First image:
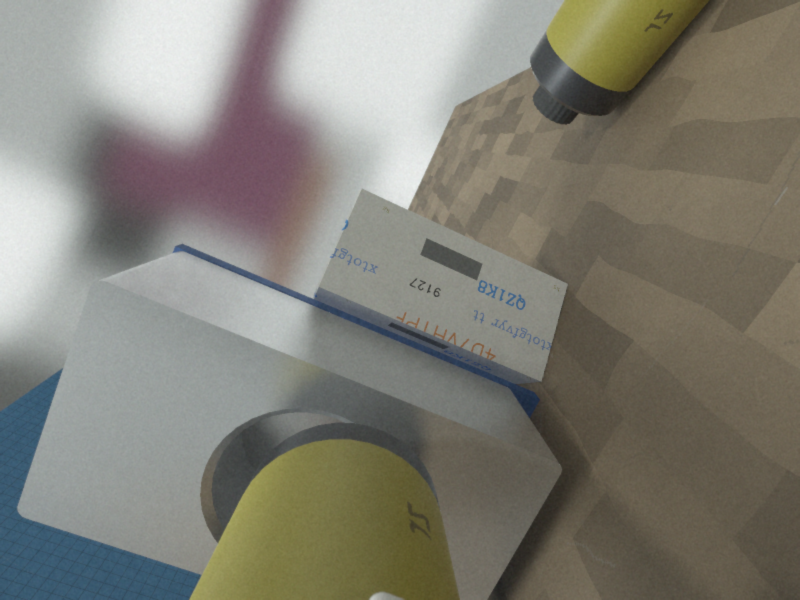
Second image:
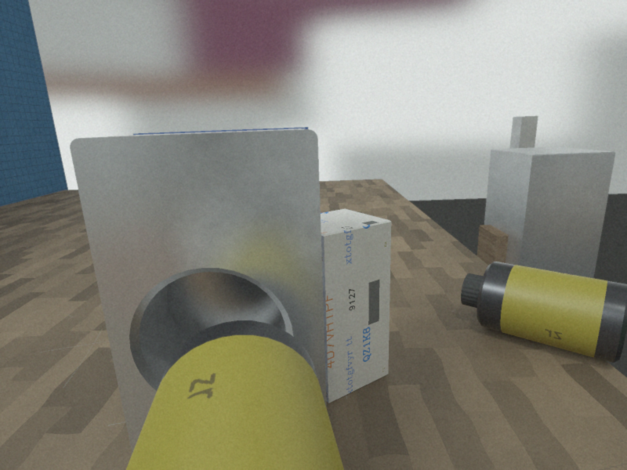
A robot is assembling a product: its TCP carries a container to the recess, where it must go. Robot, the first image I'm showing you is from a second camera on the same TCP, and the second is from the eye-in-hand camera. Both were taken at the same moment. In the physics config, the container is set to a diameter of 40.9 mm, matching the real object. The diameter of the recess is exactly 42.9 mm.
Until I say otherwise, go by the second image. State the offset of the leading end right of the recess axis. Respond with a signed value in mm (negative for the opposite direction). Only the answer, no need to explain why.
10.5
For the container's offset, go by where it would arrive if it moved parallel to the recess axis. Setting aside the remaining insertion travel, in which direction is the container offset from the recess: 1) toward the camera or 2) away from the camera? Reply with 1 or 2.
2
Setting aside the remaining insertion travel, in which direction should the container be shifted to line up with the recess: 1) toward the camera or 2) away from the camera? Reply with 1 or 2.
1
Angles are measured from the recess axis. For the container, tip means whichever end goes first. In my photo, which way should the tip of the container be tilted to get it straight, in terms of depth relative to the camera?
Toward the camera
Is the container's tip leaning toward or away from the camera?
It's leaning away from the camera.
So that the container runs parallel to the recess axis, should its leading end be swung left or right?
right
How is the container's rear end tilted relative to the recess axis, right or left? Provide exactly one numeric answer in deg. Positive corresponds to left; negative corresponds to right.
-3.6
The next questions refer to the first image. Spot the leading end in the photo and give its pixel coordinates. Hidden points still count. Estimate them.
[342, 509]
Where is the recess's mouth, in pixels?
[301, 498]
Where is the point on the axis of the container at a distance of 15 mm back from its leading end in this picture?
[337, 555]
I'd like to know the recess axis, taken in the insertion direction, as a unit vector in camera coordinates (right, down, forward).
[-0.05, -0.23, 0.97]
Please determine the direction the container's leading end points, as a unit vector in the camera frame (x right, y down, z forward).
[-0.04, -0.14, 0.99]
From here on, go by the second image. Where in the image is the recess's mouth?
[213, 343]
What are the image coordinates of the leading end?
[241, 386]
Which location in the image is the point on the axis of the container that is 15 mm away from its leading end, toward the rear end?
[239, 425]
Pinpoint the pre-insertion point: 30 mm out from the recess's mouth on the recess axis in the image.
[188, 419]
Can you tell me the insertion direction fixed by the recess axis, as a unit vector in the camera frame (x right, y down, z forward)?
[-0.08, -0.27, 0.96]
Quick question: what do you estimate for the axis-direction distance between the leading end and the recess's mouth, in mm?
10.5
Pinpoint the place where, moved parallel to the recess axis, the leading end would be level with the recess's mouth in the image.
[245, 363]
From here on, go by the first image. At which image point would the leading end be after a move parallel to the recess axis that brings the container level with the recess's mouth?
[345, 480]
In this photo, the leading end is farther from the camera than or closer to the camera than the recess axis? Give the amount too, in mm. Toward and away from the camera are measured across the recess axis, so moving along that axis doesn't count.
6.4 mm closer
